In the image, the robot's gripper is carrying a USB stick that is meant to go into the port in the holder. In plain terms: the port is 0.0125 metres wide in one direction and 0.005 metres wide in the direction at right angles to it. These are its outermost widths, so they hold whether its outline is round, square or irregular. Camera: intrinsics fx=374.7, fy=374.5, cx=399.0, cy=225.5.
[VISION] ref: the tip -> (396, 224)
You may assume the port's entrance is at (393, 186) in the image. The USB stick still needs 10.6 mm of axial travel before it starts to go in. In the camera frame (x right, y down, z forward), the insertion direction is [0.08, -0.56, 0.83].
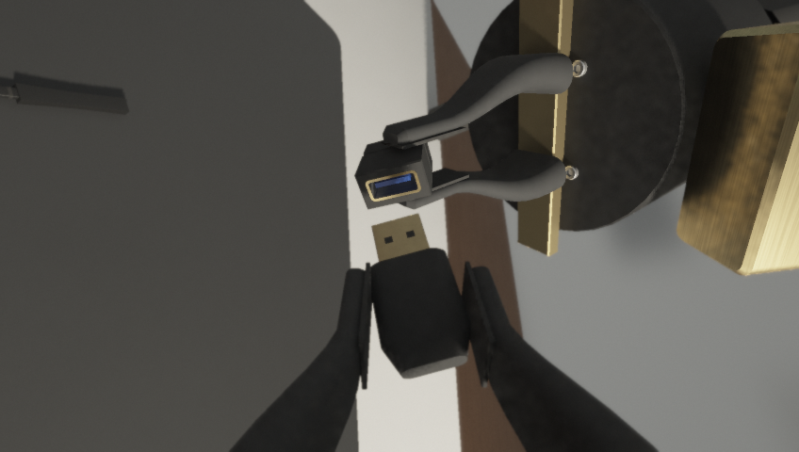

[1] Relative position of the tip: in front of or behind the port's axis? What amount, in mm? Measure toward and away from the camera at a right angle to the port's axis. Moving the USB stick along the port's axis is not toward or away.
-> 4.5 mm behind
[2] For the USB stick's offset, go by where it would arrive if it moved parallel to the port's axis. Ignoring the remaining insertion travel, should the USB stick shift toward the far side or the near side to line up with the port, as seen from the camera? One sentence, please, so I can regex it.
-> It should shift toward the near side.
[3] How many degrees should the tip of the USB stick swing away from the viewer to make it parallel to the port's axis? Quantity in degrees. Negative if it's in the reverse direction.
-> 15
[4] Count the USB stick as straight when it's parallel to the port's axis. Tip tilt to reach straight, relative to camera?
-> 15° away from the camera.
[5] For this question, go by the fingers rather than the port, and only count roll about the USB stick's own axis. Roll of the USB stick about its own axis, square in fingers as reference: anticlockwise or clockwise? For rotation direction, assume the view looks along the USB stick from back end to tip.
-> Anticlockwise
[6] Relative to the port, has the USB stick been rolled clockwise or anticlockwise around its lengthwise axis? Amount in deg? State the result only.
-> 6 degrees clockwise
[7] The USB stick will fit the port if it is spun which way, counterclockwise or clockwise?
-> counterclockwise
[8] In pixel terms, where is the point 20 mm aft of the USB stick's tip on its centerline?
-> (415, 294)
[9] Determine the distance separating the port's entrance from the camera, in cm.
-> 9.9 cm
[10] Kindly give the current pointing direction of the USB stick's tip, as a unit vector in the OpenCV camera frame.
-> [-0.21, -0.76, 0.61]
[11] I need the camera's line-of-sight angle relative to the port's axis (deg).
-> 28
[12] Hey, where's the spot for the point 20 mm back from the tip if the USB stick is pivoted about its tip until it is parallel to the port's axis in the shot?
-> (387, 278)
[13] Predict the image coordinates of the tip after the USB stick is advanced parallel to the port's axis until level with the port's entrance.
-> (399, 202)
